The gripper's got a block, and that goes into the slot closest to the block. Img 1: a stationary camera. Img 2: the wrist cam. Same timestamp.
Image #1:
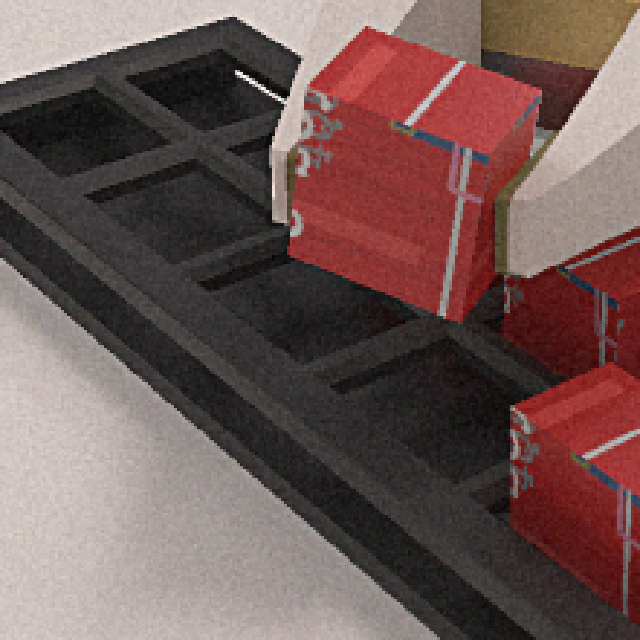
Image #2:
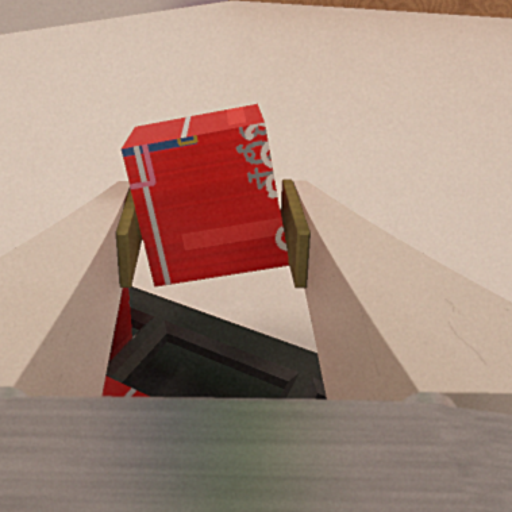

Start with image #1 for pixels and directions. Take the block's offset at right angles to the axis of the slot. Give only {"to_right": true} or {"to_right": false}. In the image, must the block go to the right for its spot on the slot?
{"to_right": true}
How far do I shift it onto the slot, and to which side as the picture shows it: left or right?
8.0 mm to the right
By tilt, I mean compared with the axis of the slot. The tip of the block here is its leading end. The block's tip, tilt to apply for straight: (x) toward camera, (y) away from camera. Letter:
x
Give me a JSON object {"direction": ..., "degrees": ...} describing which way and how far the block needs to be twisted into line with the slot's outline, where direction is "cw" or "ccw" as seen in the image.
{"direction": "cw", "degrees": 28.5}
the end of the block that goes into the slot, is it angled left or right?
left
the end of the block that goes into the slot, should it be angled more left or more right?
right
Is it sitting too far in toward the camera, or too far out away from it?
Too far in toward the camera
